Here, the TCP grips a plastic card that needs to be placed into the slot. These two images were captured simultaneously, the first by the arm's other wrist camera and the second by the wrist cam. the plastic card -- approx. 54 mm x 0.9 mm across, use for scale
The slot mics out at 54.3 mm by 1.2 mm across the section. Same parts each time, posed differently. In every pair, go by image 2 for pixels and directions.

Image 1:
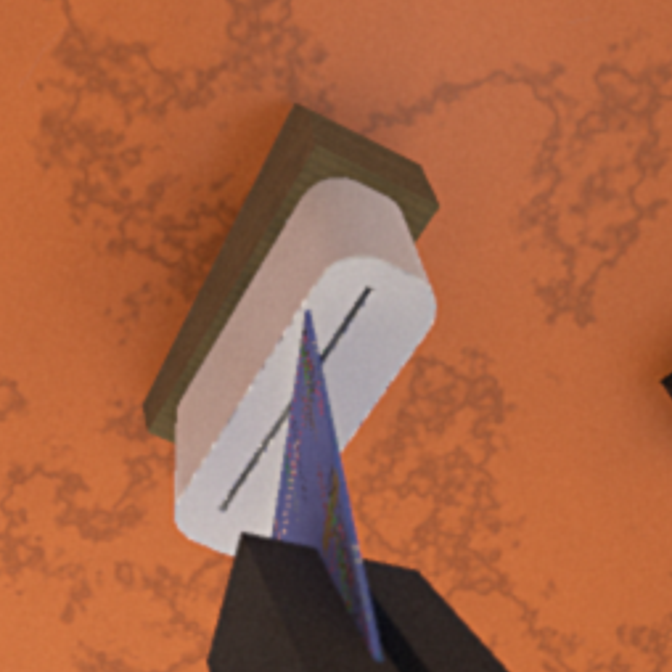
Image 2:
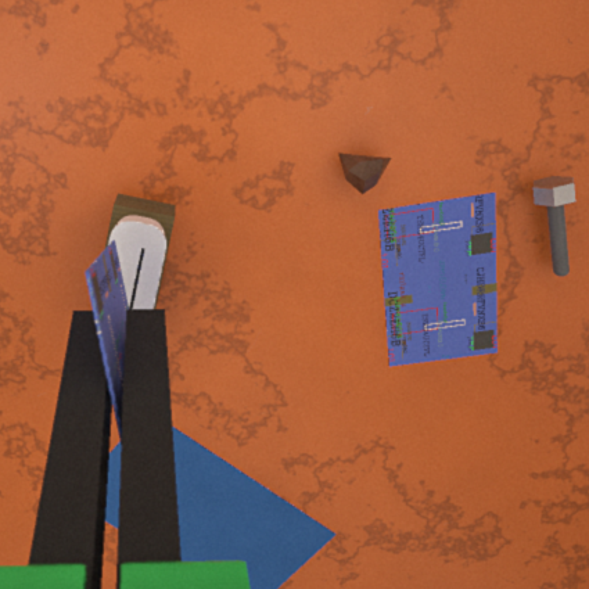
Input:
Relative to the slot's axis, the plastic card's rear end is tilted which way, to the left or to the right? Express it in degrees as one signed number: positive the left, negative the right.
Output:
1

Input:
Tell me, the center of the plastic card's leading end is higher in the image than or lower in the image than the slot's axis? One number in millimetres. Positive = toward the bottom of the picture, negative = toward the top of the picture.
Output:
-4

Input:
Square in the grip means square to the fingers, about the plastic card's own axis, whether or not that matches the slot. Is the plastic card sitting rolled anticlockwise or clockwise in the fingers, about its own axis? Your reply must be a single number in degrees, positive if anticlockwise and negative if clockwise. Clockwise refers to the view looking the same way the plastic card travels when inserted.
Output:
10

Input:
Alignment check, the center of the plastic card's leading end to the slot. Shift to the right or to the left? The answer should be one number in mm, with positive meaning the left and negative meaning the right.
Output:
0

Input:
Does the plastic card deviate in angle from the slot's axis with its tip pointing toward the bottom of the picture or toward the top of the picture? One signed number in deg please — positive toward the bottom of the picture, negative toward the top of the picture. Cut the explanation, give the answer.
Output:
1
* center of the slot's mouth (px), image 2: (129, 315)
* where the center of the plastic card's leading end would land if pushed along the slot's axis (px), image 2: (128, 305)

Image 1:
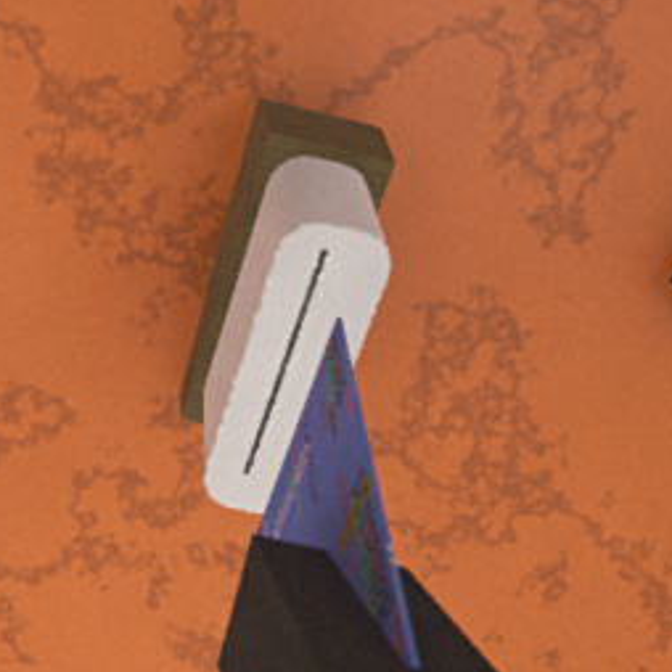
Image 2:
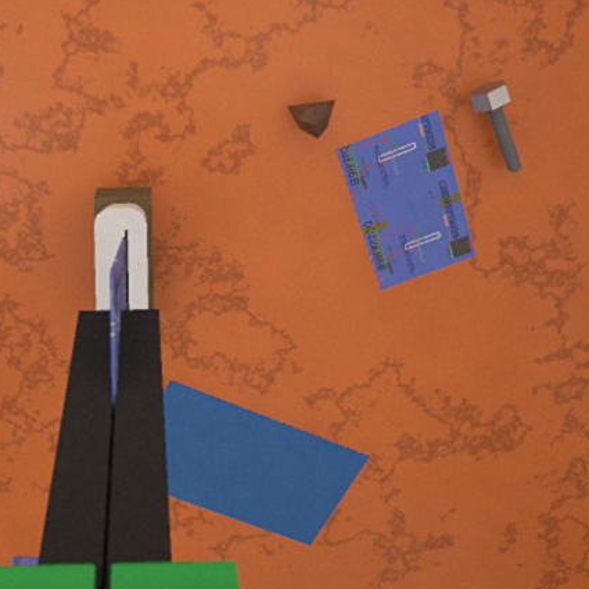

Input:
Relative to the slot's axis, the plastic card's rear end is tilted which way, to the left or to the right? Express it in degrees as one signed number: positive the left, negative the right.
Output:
0

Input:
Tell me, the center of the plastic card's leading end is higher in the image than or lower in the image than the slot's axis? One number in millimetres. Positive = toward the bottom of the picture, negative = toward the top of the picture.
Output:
0

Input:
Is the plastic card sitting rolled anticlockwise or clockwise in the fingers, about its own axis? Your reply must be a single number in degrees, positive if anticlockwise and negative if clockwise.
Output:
0

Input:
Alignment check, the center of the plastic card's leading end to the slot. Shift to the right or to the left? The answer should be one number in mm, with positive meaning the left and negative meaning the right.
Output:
0

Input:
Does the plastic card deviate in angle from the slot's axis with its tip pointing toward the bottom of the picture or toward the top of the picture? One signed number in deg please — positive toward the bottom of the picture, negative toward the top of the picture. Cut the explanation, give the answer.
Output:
0
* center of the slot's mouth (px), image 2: (127, 292)
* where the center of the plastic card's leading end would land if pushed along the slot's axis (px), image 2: (127, 292)

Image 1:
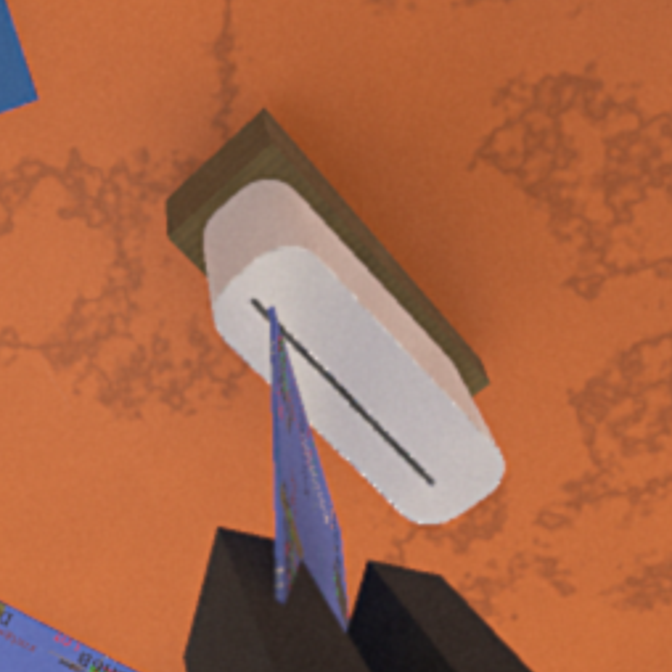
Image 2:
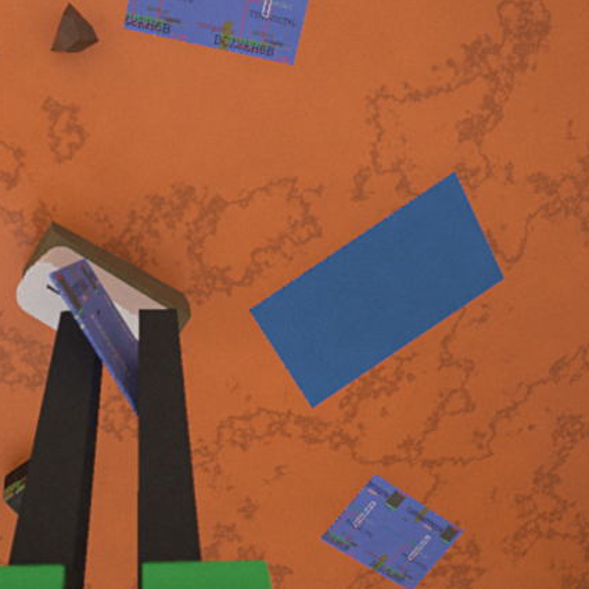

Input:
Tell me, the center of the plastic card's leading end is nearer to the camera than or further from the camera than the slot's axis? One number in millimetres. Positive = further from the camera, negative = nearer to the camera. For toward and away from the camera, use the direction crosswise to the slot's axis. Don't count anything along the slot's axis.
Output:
-6

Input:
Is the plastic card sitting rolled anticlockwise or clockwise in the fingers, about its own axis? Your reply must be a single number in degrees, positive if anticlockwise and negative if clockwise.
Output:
31

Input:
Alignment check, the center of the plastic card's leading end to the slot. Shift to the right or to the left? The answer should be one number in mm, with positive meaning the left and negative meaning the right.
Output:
6

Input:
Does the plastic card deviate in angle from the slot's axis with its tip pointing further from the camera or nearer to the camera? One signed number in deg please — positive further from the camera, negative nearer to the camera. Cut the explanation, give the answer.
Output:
9
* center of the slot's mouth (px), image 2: (104, 321)
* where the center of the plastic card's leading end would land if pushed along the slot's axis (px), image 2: (122, 311)

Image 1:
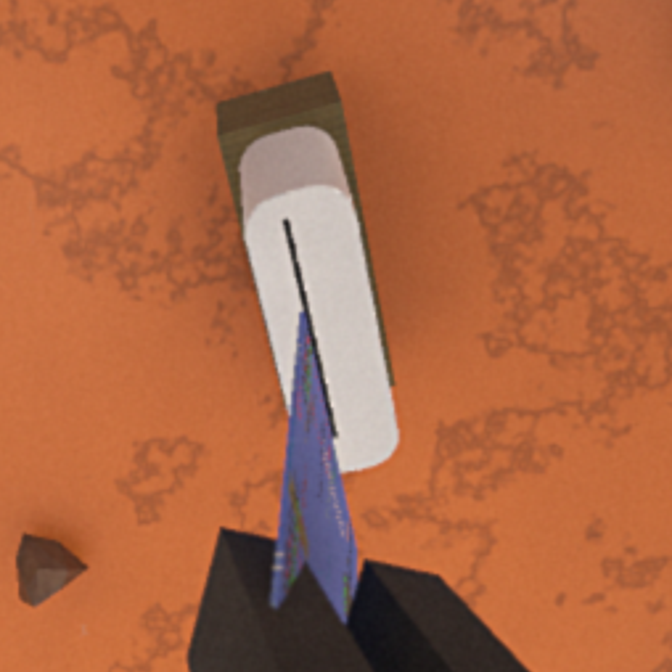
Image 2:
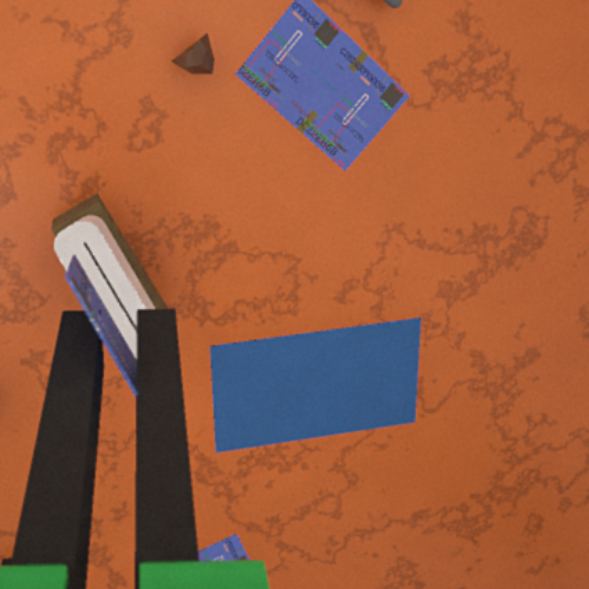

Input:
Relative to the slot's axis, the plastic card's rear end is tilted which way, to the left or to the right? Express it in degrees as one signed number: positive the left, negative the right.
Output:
-6

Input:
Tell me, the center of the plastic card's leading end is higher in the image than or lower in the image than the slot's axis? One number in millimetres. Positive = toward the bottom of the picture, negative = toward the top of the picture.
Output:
0

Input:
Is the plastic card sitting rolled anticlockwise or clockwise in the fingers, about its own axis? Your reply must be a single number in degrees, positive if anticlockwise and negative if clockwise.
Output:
29

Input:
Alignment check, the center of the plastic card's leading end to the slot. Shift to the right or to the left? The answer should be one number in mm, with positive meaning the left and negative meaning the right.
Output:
0

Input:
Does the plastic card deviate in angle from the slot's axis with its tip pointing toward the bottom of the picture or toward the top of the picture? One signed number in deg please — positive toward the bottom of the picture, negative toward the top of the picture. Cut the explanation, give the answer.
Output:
4
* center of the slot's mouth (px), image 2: (114, 293)
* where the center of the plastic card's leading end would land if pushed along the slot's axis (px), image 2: (114, 293)
